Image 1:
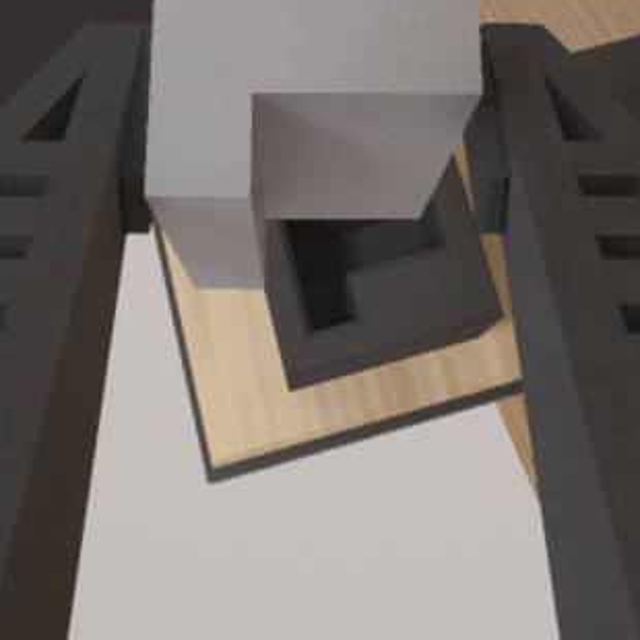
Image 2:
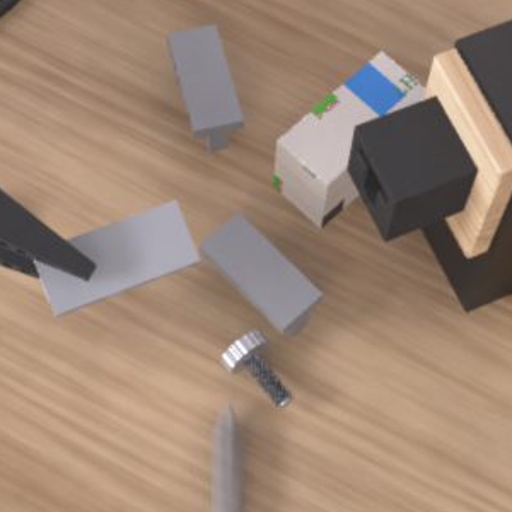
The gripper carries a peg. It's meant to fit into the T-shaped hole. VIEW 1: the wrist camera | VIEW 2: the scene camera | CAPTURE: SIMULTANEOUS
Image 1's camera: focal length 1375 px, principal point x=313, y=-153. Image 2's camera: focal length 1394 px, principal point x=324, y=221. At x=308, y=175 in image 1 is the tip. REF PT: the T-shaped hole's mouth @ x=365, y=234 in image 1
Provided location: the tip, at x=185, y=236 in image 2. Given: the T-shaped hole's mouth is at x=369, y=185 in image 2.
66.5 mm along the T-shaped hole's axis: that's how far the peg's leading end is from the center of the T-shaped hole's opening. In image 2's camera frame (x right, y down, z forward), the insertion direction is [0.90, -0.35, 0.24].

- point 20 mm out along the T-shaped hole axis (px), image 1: x=372, y=208
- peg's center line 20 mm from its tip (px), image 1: x=311, y=128
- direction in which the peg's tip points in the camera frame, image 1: [-0.01, 0.41, 0.91]
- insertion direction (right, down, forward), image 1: [-0.01, 0.42, 0.91]
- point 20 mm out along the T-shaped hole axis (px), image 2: x=316, y=206
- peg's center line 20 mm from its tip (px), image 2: x=127, y=257
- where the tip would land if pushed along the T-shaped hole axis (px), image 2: x=368, y=165
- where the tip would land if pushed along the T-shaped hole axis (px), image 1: x=306, y=272

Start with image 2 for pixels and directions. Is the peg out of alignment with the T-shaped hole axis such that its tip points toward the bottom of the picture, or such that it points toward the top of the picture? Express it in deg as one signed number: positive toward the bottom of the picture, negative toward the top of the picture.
0.5

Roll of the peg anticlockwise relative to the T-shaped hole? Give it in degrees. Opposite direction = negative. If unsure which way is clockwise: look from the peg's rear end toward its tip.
-15.0

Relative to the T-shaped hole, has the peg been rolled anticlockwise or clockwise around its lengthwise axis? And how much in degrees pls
15.0° clockwise

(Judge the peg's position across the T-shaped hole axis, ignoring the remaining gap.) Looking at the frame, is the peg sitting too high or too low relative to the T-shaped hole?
Too high

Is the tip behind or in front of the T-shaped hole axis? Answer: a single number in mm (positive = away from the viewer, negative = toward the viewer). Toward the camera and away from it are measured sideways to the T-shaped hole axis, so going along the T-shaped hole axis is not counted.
-7.5
